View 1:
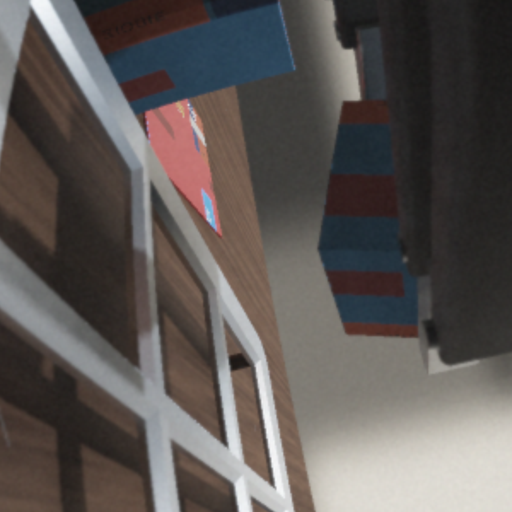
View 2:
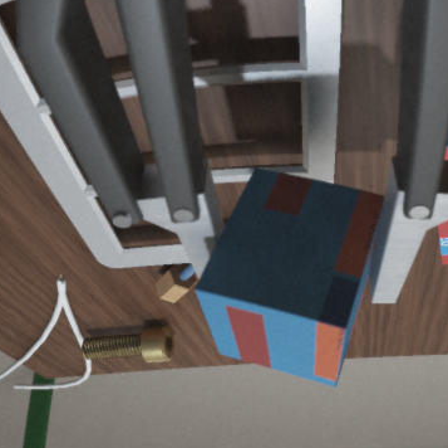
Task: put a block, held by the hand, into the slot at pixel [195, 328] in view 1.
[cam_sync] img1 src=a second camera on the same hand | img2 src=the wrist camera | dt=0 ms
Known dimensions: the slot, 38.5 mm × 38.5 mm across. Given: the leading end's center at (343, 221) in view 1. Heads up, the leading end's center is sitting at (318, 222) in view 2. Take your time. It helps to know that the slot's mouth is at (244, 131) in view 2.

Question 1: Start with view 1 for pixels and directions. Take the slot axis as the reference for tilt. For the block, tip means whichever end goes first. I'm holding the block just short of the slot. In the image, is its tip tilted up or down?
Up
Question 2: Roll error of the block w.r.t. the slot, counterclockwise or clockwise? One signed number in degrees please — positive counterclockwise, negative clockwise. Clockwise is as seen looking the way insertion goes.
0
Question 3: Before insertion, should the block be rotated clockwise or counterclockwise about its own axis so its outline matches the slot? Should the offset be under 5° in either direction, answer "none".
none
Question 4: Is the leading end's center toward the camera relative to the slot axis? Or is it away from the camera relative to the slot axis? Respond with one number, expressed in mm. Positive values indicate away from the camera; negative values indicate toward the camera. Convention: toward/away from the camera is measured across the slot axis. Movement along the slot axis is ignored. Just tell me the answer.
21.7
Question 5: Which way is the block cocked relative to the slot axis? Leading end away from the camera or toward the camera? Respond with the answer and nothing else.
away
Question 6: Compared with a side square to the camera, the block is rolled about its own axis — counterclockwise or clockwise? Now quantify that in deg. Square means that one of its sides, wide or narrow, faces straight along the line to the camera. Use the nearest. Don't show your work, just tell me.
clockwise, 34°
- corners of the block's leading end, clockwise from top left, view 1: (342, 100), (362, 202), (345, 334), (317, 249)
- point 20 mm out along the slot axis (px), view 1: (296, 303)
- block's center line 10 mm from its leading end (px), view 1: (389, 222)
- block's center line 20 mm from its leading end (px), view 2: (299, 272)
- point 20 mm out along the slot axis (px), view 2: (241, 172)
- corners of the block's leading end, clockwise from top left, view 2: (255, 167), (385, 195), (370, 271), (265, 245)
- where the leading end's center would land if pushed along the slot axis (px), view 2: (314, 152)
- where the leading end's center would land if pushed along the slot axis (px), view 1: (201, 257)
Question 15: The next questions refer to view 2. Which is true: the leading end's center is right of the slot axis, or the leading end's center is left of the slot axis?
right
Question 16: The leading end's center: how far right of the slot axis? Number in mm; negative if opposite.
23.9
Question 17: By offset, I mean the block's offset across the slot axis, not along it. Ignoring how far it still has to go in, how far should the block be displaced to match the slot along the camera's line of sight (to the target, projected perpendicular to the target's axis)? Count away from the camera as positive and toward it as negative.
-9.5 mm
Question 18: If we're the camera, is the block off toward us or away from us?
away from us
